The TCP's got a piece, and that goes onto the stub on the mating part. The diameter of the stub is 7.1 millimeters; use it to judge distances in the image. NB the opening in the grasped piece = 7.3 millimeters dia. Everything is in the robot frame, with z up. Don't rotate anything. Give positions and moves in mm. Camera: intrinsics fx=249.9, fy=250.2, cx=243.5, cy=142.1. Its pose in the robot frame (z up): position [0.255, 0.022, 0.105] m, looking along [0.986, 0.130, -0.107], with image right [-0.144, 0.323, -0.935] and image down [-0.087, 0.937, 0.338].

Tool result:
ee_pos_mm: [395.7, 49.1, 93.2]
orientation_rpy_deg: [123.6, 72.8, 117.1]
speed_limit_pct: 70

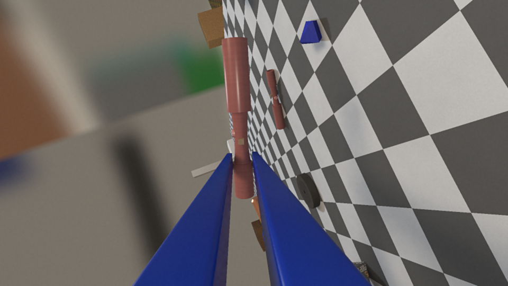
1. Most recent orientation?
[123.6, 72.8, 117.1]
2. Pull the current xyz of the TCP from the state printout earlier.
[395.7, 49.1, 93.2]
